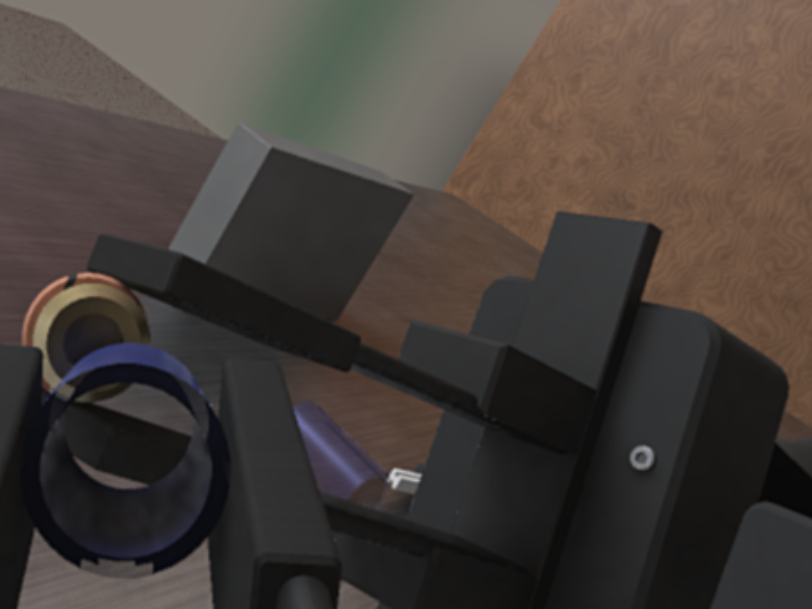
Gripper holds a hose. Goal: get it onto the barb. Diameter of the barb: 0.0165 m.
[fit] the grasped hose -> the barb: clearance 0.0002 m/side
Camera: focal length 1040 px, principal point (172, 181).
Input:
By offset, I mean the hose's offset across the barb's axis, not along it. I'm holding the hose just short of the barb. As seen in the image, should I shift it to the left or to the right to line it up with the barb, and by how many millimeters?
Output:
To the left, 4.6 mm
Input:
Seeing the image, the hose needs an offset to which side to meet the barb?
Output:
The left
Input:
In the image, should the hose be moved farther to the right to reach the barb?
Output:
No
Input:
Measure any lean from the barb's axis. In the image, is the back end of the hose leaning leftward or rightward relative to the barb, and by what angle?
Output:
Leftward, 5.1°
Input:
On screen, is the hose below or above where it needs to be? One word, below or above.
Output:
below
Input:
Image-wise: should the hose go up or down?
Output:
Up
